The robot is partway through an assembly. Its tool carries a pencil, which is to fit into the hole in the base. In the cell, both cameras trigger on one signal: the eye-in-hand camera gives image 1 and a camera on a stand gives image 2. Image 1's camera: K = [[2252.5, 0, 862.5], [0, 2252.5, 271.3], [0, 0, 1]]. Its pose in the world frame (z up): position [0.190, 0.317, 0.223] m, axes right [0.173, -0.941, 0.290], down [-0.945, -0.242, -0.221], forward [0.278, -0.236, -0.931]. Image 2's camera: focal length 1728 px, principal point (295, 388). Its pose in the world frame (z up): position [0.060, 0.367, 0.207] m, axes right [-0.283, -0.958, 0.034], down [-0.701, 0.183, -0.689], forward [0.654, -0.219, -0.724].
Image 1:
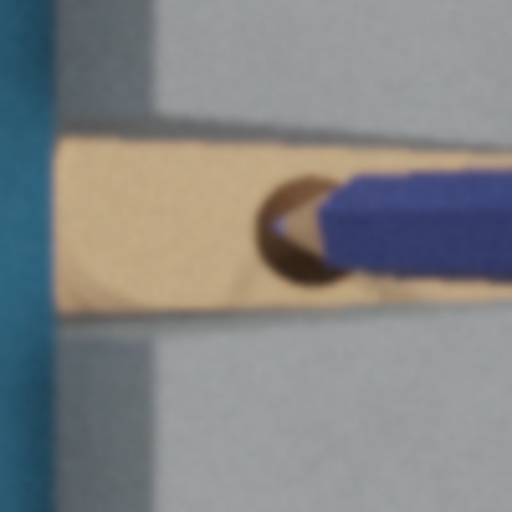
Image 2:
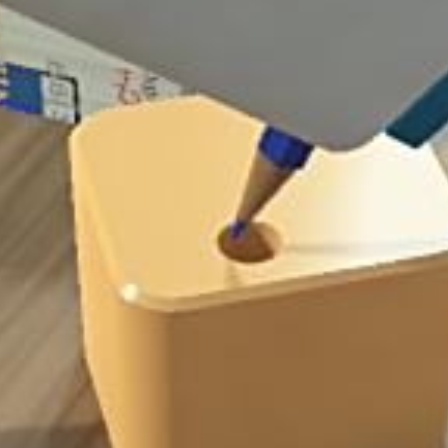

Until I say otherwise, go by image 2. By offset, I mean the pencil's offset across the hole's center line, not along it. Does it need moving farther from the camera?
Yes.
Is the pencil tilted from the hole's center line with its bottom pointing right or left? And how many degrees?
21.6° left
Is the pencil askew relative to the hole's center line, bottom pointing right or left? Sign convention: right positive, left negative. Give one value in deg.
-21.6
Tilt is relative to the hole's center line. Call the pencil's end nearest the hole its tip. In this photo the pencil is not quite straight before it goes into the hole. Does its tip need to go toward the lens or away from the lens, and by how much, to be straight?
Toward the lens, 3.1°
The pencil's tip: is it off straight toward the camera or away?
Away, by 3.1°.
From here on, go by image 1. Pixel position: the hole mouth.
(313, 231)
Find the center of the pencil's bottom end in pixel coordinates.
(278, 226)
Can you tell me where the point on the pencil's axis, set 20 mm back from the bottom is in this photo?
(377, 226)
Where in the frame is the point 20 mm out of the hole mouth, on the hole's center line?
(331, 164)
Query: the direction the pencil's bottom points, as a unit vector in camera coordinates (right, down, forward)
[-0.56, -0.02, 0.83]
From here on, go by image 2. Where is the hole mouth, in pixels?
(249, 241)
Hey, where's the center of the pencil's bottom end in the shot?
(232, 236)
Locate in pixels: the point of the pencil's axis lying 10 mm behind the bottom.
(260, 188)
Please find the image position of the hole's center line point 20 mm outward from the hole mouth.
(251, 128)
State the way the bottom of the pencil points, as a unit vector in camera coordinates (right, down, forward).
[-0.40, 0.60, 0.69]
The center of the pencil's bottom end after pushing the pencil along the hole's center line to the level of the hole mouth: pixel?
(232, 248)
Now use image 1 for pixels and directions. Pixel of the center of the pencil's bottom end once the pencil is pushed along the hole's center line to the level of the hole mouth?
(276, 232)
